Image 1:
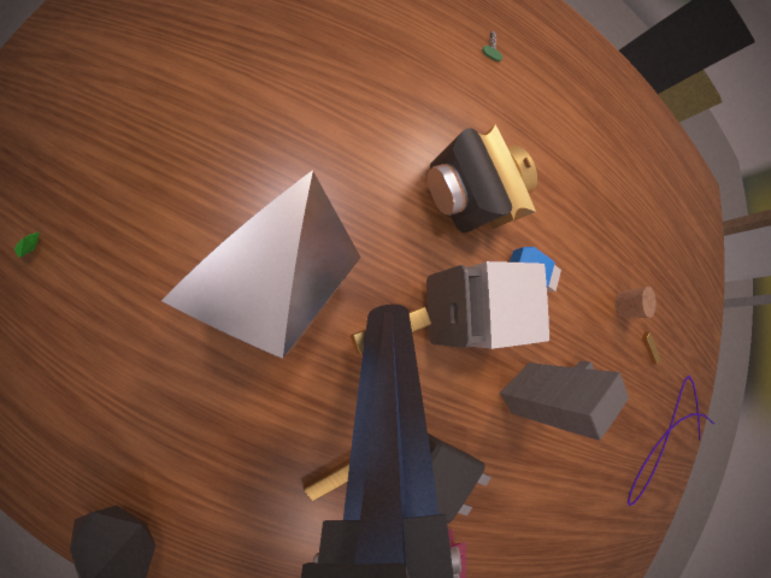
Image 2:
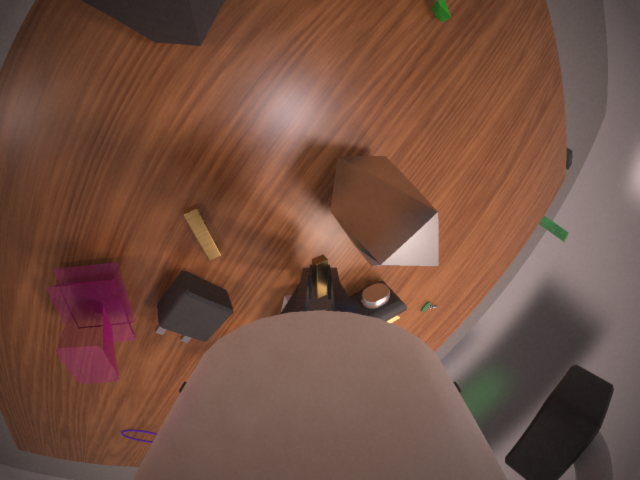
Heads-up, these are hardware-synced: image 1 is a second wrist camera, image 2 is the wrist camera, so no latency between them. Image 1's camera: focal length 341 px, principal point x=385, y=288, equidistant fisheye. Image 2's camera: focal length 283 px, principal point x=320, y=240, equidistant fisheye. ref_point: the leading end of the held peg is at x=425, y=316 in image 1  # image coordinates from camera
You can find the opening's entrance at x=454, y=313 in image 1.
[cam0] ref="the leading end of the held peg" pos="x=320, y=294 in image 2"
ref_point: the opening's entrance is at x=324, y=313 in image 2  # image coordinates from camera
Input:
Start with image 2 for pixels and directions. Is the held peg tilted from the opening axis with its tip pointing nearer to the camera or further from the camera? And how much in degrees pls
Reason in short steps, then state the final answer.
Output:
Tip at x=320, y=294
30 mm back along its center line: x=320, y=266
If it were straight, that would be at x=330, y=262
The difference has a component of 5.8 px nearer to the camera
At about 0.79 px/mm, that's 5.8 / 0.79 = 7.3 mm
Its tail end leans asin(7.3 / 30) = 14° that way, so its tip points further from the camera
Final answer: 14° further

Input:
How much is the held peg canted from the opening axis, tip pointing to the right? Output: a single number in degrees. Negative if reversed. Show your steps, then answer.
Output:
Tip at x=320, y=294
30 mm back along its center line: x=320, y=266
If it were straight, that would be at x=330, y=262
The difference has a component of 8.0 px to the left
At about 1.45 px/mm, that's 8.0 / 1.45 = 5.5 mm
Its tail end leans asin(5.5 / 30) = 11° that way, so its tip points to the right
Final answer: +11

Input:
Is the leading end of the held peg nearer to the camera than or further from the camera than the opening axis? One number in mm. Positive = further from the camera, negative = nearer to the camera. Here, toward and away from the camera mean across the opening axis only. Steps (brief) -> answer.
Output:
Image 2: tip at x=320, y=294, opening at x=324, y=313
Image 1: tip at x=425, y=316, opening at x=454, y=313
Let g be the gap along the axis, d the offset away from image 2's camera, and s the offset to the right in image 2
s ≈ -8.2 mm
In image 2 it looks 12.5 mm out along the axis: 0.74 g + 0.68 d + 0.02 s = 12.5
In image 1 it looks 0.7 mm across the axis (down is positive): -0.65 d - 0.76 s = 0.7
Solving: g = 9.3 mm, d = 8.5 mm
Final answer: +8.5

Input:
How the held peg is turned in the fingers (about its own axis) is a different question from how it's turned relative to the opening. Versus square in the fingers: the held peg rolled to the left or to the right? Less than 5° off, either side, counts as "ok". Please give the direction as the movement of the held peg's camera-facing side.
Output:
right

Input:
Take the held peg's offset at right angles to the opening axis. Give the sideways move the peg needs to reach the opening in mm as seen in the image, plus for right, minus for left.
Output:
+8.2 mm

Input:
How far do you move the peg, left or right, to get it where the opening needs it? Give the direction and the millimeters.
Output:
8.2 mm right
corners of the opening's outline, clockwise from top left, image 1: x=450, y=303, x=457, y=302, x=458, y=323, x=451, y=323
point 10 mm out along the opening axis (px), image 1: x=434, y=314
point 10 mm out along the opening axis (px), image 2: x=328, y=303
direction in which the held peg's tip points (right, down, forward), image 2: [0.00, 0.75, 0.66]
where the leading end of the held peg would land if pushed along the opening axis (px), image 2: x=317, y=302
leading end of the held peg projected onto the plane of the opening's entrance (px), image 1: x=442, y=315
